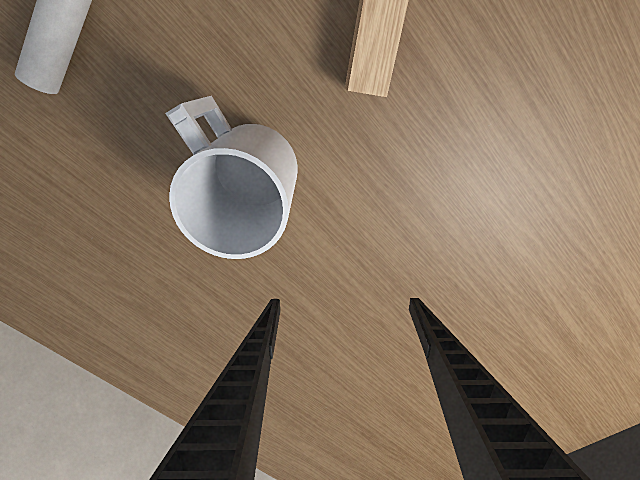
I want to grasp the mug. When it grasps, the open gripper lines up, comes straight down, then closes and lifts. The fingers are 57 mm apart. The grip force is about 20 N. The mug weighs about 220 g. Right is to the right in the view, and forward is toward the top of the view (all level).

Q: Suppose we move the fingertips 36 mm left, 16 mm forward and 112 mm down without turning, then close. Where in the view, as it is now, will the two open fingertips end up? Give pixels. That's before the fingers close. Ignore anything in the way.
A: (245, 188) and (324, 188)

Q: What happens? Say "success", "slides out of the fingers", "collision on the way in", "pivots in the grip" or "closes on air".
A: success
